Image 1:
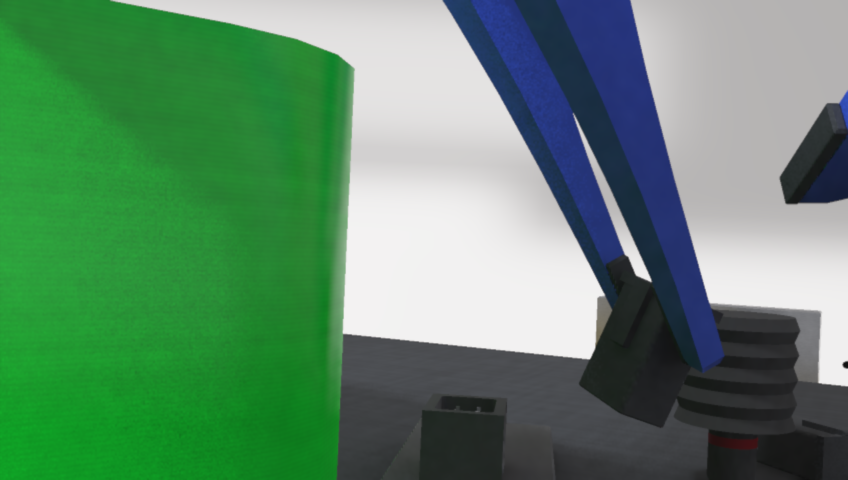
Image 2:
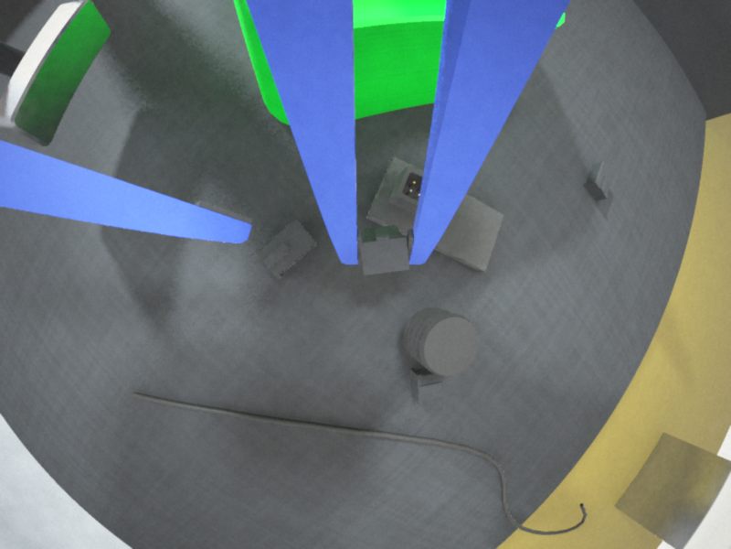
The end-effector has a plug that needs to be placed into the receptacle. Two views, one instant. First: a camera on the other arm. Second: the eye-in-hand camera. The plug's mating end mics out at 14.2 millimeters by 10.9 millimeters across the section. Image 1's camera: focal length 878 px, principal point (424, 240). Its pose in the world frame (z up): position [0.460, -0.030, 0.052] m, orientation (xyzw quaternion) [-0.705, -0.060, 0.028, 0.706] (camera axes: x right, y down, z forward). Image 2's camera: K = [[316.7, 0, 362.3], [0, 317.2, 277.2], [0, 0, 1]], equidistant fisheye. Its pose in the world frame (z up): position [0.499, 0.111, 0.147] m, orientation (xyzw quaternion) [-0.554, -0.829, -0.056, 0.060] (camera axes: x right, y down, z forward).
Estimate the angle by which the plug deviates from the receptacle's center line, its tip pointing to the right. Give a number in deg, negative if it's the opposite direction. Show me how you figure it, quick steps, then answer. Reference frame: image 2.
Tip at (381, 239)
20 mm back along its center line: (384, 254)
If it were straight, that would be at (393, 234)
The difference has a component of 8.5 px to the left
At about 2.83 px/mm, that's 8.5 / 2.83 = 3.0 mm
Its rear end leans asin(3.0 / 20) = 9° that way, so its tip points to the right
Final answer: 9
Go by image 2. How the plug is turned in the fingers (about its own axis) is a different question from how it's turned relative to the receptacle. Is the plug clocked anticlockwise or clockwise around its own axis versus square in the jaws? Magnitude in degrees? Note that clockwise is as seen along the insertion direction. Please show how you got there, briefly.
Across its tip, its midline runs from (363, 242) to (398, 237)
Square in the fingers, that would run from (363, 239) to (398, 239)
So it's rolled about 8° anticlockwise
Final answer: 8° anticlockwise
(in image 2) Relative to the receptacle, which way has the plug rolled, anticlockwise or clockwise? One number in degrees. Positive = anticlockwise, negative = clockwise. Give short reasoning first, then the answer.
Across its tip, its midline runs from (363, 242) to (398, 237)
Matched to the receptacle, that would run from (365, 232) to (396, 246)
So it's rolled about 32° anticlockwise
Final answer: 32
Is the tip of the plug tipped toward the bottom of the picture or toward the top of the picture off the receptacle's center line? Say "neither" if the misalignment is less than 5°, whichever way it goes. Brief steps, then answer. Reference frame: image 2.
Tip at (381, 239)
20 mm back along its center line: (384, 254)
If it were straight, that would be at (393, 234)
The difference has a component of 19.5 px toward the bottom of the picture
At about 2.91 px/mm, that's 19.5 / 2.91 = 6.7 mm
Its rear end leans asin(6.7 / 20) = 20° that way, so its tip points toward the top of the picture
Final answer: Up
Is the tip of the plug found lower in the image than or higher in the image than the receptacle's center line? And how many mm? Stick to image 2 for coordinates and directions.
22.9 mm lower
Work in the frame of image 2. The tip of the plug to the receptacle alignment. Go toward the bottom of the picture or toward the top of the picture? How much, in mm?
22.9 mm up
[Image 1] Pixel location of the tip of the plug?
(619, 406)
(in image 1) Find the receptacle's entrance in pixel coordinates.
(466, 403)
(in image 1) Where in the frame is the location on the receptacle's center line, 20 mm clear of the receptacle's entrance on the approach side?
(471, 301)
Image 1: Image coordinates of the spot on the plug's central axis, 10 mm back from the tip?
(642, 356)
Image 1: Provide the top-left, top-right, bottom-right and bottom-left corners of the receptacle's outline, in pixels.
(442, 395), (496, 399), (493, 412), (434, 408)
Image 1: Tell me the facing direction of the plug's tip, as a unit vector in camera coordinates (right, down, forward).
[-0.40, 0.91, 0.06]
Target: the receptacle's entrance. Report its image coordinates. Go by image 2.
(420, 189)
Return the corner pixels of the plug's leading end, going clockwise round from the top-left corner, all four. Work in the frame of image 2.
(361, 228), (397, 224), (399, 250), (365, 254)
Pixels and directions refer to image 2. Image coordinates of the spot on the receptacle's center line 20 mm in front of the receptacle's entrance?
(438, 176)
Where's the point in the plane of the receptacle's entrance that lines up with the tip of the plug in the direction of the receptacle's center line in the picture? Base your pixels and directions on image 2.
(379, 240)
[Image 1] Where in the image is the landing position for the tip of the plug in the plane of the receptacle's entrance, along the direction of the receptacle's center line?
(618, 422)
